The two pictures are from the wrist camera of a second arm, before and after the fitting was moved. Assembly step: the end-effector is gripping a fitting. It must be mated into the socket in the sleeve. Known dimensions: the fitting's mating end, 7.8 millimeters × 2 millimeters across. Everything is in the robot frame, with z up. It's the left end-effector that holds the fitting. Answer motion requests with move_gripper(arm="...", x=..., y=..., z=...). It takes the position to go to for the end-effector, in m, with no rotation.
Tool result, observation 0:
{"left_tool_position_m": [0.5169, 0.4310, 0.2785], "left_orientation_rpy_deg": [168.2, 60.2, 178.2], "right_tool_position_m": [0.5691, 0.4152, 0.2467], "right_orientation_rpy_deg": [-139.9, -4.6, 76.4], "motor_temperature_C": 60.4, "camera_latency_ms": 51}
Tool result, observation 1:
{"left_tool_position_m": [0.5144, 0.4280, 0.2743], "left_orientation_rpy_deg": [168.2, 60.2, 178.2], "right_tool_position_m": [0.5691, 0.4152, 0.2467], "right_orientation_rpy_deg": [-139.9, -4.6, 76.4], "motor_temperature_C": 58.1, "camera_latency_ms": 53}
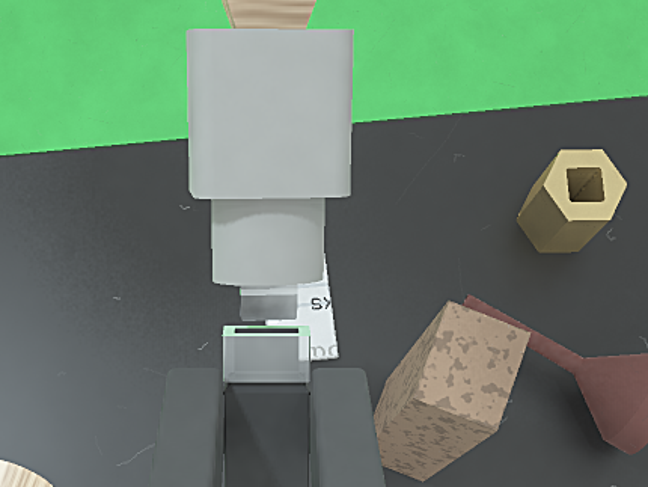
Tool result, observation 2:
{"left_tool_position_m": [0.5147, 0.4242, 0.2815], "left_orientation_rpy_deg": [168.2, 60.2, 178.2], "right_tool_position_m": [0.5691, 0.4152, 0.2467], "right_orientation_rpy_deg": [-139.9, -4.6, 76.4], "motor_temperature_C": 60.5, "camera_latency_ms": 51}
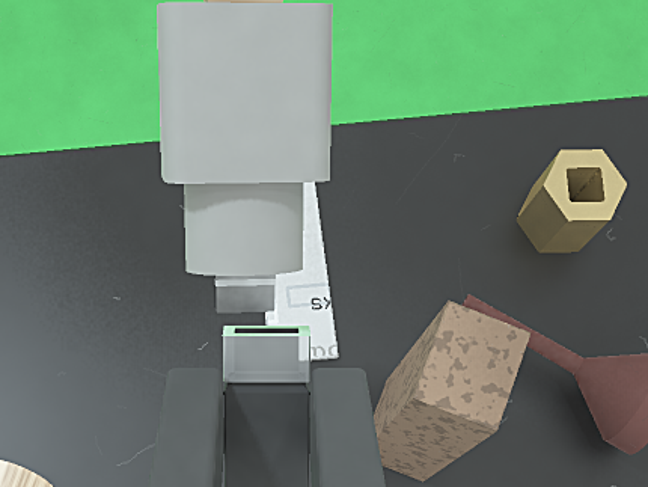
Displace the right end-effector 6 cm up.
move_gripper(arm="right", x=0.5691, y=0.4152, z=0.3067)
